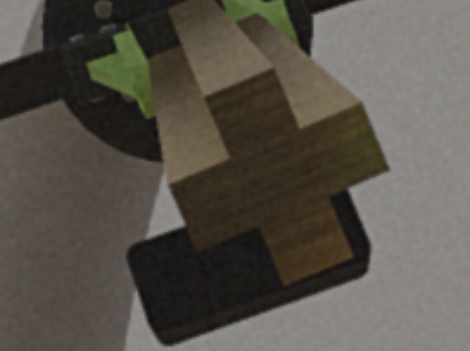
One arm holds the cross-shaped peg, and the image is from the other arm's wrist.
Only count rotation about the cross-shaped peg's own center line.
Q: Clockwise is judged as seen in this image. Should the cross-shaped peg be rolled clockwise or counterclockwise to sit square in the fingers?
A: clockwise

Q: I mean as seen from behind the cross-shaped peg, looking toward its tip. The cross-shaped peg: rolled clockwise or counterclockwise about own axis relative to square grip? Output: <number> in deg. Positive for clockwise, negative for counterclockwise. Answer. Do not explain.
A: 5
